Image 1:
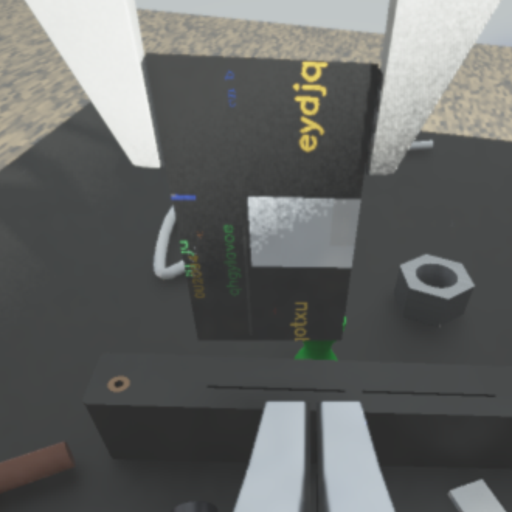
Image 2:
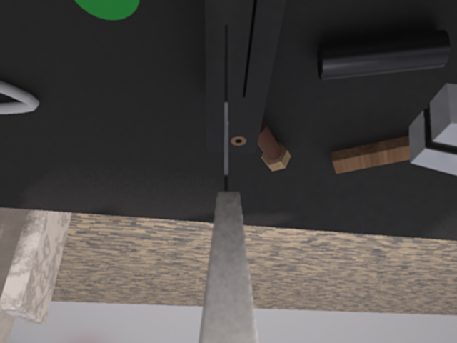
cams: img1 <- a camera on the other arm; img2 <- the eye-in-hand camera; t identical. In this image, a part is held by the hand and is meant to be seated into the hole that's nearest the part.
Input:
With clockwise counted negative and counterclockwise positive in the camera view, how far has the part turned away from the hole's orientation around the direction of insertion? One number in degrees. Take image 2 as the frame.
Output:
+3°
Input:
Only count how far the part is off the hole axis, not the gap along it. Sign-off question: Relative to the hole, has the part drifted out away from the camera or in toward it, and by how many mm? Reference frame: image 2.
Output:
Out away from the camera, 1.7 mm
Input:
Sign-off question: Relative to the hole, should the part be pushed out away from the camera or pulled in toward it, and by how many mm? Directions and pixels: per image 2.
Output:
In toward the camera, 1.7 mm
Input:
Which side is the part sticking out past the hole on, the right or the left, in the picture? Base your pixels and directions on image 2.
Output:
left
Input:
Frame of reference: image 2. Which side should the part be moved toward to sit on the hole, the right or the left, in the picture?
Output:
right
